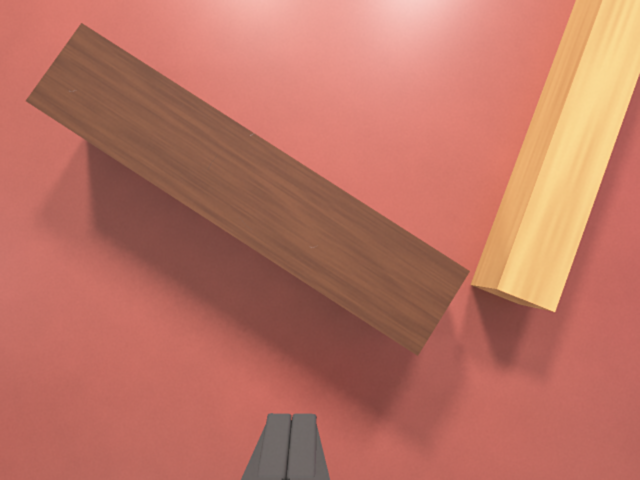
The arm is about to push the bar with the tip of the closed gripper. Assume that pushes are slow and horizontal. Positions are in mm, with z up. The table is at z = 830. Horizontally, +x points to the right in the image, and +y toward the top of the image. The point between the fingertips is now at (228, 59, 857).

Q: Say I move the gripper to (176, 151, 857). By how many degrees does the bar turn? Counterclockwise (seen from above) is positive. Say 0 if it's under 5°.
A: -9
